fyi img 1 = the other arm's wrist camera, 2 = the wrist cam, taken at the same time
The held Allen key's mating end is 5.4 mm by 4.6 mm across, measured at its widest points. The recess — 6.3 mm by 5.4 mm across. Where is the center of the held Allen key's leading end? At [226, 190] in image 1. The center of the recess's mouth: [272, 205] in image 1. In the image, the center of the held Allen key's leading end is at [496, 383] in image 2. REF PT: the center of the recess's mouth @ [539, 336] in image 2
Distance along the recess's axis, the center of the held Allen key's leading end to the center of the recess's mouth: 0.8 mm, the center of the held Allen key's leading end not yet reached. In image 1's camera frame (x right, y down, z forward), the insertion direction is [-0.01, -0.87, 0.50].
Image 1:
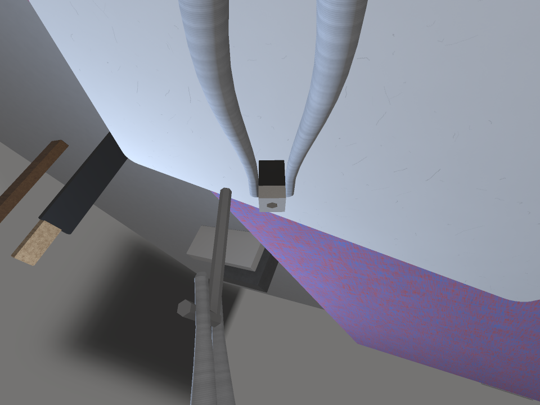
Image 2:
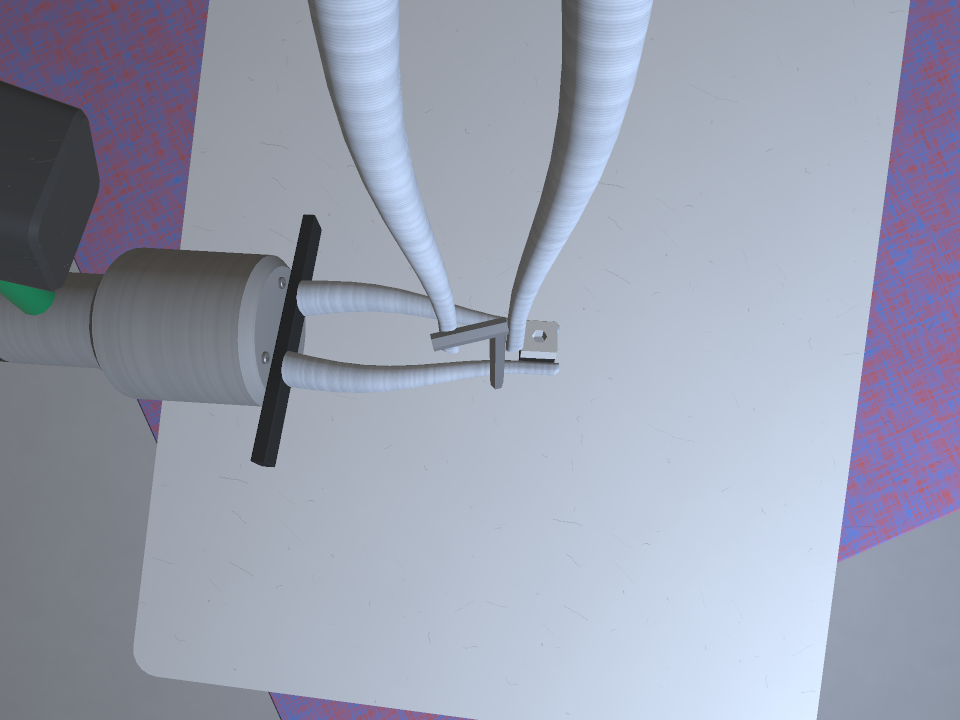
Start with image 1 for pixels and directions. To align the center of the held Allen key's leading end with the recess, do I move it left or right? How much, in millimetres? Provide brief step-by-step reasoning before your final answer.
Tip at [226, 190], recess at [272, 205]
Gap along the axis ≈ 0.8 mm
Pushed straight in, it lands at [226, 188]
Its miss has a component of 46.2 px left
Scale that way ≈ 2.04 px/mm
Offset = 46.2 / 2.04 = 22.6 mm
Answer: right, 22.6 mm
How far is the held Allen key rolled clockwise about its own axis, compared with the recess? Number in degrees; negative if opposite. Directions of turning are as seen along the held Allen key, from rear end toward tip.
-17
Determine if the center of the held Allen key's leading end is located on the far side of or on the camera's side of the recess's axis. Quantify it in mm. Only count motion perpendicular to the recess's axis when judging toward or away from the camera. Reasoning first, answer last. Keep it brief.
Image 1: tip at [226, 190], recess at [272, 205]
Image 2: tip at [496, 383], recess at [539, 336]
Let g be the gap along the axis, d the offset away from image 1's camera, and s the offset to the right in image 1
s ≈ -22.7 mm
In image 1 it looks -7.5 mm out along the axis: 0.87 g + 0.49 d + 0.04 s = -7.5
In image 2 it looks -12.3 mm across the axis (right is positive): 0.99 d - 0.11 s = -12.3
Solving: g = 0.8 mm, d = -14.9 mm
Answer: camera's side, 14.9 mm
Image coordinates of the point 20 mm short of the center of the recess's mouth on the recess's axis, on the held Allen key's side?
[272, 241]
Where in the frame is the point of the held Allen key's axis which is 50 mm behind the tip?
[214, 299]
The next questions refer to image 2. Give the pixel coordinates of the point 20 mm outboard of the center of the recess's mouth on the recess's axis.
[544, 314]
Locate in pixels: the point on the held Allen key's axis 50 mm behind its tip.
[497, 336]
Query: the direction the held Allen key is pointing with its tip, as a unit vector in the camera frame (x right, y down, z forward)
[0.02, 0.33, 0.94]
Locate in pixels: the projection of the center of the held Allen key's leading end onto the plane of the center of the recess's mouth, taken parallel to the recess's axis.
[496, 384]
